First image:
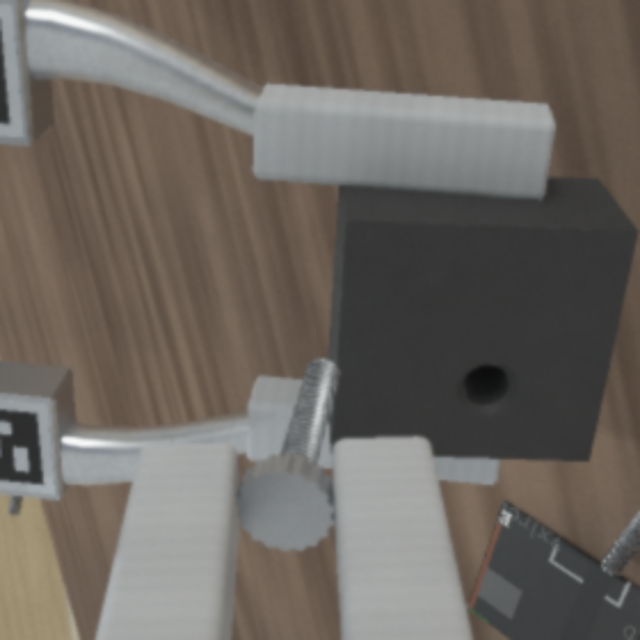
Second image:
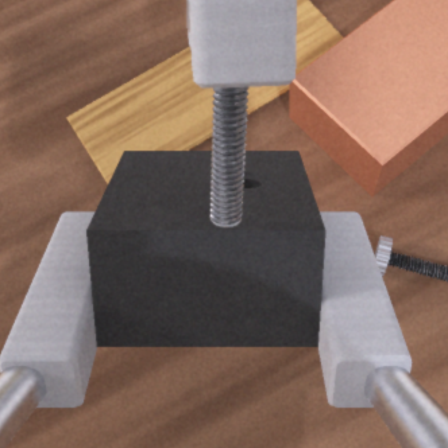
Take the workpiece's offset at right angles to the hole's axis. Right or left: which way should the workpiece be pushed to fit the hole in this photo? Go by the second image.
It should be pushed to the right.
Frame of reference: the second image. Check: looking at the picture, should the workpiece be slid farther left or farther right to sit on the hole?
Farther right
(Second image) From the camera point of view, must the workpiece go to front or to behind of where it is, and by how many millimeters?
To behind, 19.9 mm
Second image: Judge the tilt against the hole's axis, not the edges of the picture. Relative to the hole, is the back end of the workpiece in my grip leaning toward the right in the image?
Yes
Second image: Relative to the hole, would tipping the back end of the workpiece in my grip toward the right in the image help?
No
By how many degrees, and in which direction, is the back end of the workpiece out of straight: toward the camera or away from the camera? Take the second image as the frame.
9°, toward the camera
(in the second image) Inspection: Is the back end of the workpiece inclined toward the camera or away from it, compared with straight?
The back end is inclined 9° toward the camera.
